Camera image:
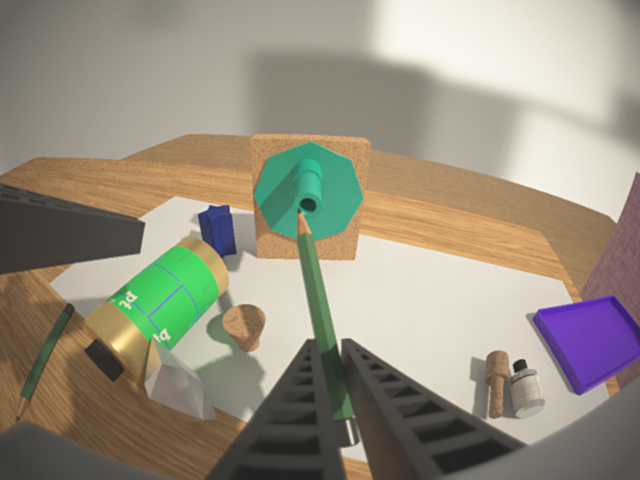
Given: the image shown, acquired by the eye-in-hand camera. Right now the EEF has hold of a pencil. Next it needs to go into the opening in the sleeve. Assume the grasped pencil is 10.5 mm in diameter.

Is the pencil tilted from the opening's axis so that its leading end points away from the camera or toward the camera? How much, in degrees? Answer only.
Toward, 22°
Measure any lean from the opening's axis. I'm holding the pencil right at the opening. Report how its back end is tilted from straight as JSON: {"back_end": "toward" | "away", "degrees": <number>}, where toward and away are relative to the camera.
{"back_end": "away", "degrees": 22}
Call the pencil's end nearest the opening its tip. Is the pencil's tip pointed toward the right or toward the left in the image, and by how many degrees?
Toward the left, 10°
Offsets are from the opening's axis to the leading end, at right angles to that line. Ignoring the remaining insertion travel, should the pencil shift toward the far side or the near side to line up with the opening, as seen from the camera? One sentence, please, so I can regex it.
It should shift toward the far side.
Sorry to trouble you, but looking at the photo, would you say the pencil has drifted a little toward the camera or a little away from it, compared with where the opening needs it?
toward
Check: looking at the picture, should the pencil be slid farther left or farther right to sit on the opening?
Farther right
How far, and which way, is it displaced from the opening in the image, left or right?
5.4 mm left
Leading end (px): (298,208)
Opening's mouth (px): (307,206)
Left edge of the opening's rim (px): (298,205)
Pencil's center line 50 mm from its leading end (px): (313,283)
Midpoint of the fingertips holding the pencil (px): (328,352)
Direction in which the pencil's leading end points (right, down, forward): [-0.19, -0.81, 0.55]
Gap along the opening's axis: 8.2 mm
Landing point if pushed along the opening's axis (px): (299,202)
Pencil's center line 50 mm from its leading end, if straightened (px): (295,258)
